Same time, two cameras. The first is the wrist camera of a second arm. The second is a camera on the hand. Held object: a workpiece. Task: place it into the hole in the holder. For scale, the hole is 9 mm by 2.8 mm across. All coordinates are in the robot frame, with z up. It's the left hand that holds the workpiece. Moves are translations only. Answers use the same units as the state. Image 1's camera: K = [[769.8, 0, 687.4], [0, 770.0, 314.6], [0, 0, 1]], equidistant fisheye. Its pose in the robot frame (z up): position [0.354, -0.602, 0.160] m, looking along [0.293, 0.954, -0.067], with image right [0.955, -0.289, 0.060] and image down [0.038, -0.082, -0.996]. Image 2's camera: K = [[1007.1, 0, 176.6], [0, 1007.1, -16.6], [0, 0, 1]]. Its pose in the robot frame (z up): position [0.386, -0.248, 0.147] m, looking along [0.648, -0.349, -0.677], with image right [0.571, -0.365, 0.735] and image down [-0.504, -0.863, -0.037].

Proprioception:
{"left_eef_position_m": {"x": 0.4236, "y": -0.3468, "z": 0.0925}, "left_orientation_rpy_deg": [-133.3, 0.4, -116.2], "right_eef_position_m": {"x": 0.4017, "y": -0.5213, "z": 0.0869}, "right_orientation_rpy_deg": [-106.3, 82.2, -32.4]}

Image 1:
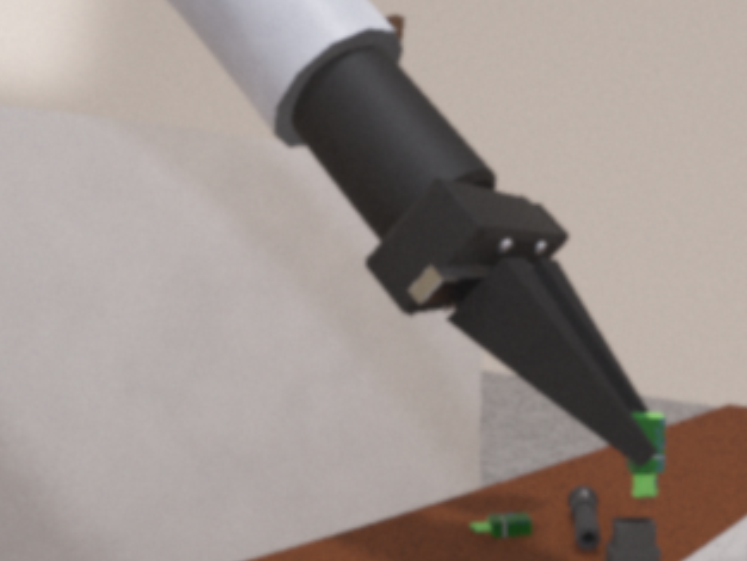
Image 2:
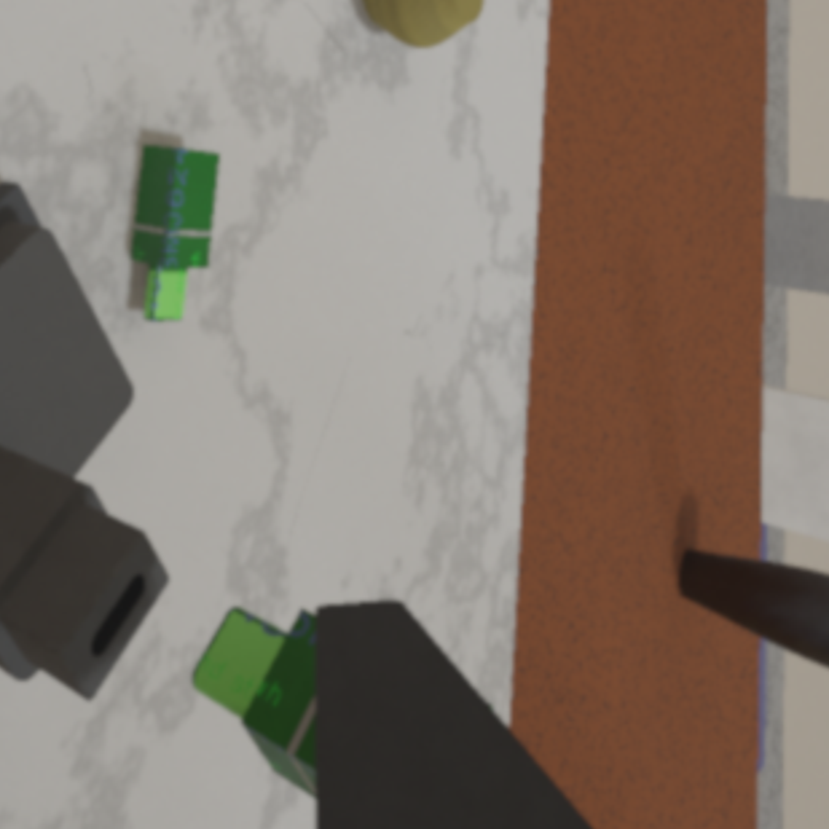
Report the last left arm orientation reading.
[-133.3, 0.4, -116.2]
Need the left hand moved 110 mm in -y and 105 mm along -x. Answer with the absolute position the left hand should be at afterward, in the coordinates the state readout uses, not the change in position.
{"x": 0.3186, "y": -0.4568, "z": 0.0925}
